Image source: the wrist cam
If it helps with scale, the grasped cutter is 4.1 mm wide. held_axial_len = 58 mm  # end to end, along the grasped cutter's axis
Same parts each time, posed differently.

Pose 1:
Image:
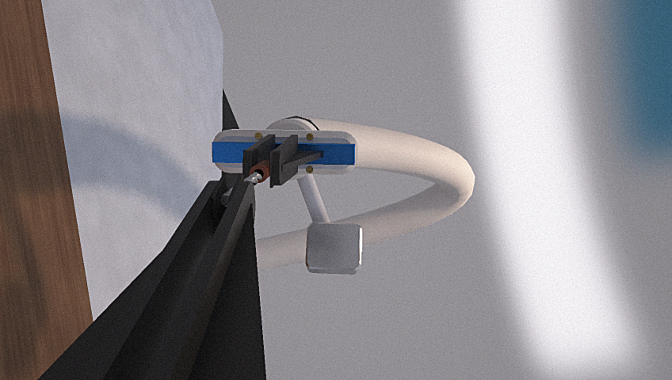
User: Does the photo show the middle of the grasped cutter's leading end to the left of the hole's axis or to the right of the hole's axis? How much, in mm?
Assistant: Right, 1.6 mm
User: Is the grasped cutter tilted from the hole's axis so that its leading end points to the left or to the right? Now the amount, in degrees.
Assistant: 0°
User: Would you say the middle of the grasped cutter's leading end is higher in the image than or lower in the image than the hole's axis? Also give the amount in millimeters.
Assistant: Higher, 0.6 mm

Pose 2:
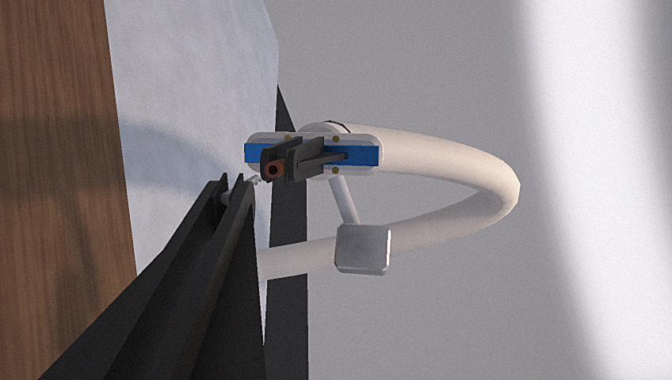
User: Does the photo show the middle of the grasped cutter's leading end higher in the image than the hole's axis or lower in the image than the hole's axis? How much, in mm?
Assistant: Lower, 1.2 mm

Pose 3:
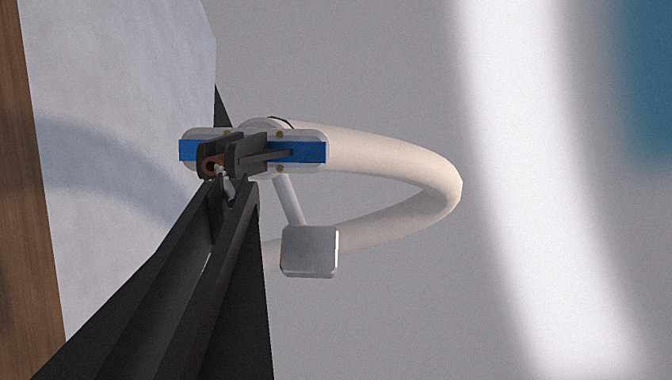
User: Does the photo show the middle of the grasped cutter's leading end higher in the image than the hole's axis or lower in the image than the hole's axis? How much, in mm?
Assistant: Lower, 1.4 mm
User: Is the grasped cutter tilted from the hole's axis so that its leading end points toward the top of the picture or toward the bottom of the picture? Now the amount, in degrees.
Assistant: Up, 12°
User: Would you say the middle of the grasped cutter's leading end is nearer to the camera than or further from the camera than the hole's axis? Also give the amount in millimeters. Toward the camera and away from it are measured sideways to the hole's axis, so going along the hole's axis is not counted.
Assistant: Nearer, 4.0 mm

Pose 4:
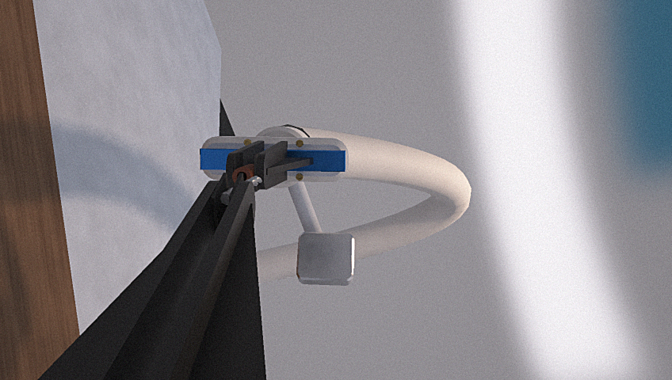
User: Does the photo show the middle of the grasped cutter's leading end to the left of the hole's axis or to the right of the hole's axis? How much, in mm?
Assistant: Right, 7.9 mm
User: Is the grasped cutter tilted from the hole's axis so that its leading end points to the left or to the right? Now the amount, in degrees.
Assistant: 0°
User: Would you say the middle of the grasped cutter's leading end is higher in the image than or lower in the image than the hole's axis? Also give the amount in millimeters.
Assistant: Lower, 0.6 mm

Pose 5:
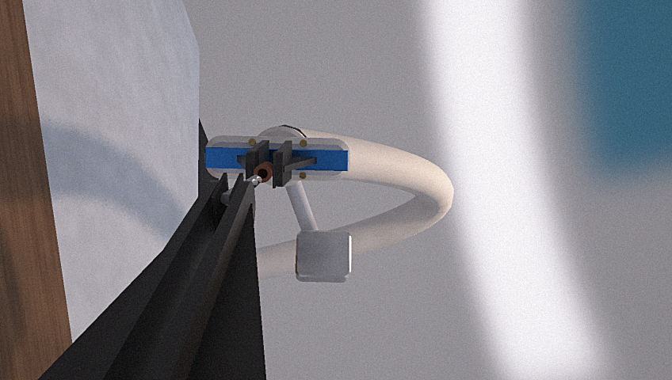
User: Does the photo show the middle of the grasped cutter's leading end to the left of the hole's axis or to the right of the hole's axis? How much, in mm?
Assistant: Left, 0.8 mm
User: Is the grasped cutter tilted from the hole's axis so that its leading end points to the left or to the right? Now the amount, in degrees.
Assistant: Right, 3°
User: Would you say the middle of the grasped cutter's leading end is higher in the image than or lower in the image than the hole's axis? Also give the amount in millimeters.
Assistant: Lower, 0.9 mm

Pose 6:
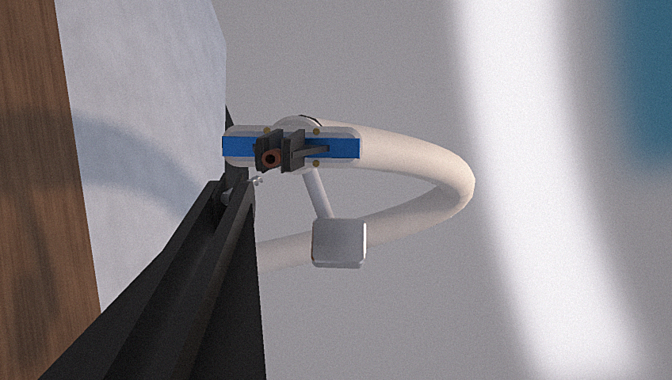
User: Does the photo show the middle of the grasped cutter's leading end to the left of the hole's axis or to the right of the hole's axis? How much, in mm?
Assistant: Left, 1.7 mm
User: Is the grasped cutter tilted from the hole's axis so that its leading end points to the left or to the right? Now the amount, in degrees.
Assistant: Right, 1°
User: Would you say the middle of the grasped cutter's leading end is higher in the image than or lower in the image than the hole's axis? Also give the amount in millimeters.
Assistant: Lower, 7.0 mm

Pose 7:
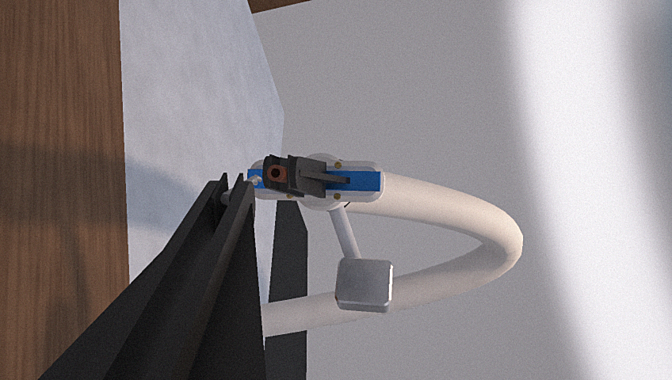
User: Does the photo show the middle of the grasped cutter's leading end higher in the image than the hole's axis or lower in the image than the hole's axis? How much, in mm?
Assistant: Lower, 3.9 mm
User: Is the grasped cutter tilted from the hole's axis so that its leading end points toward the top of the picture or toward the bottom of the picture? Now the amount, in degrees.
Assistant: Up, 8°

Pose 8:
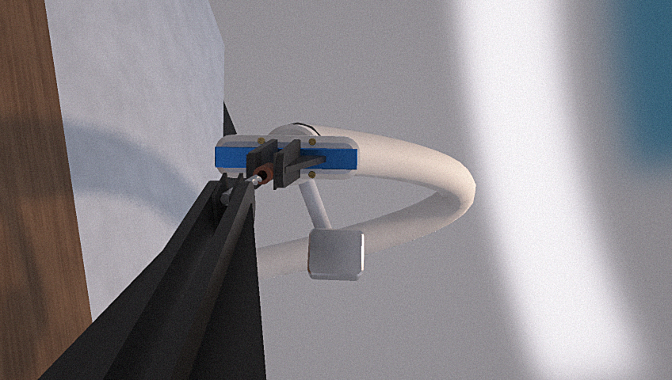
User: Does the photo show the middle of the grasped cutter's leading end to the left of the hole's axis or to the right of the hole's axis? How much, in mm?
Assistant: 0.0 mm
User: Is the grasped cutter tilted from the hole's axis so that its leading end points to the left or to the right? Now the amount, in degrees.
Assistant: 0°
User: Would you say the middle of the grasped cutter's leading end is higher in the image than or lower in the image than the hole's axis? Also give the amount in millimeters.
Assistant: 0.0 mm
